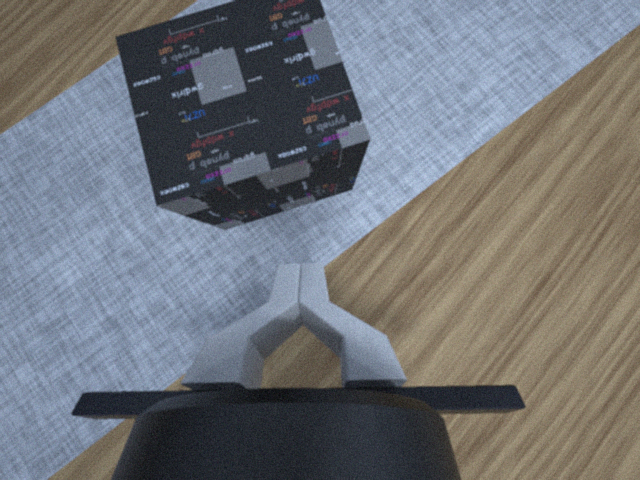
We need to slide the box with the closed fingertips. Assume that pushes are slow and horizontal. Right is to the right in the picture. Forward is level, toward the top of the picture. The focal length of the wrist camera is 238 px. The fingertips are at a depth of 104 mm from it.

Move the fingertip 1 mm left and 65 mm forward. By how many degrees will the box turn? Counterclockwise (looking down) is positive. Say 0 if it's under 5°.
13
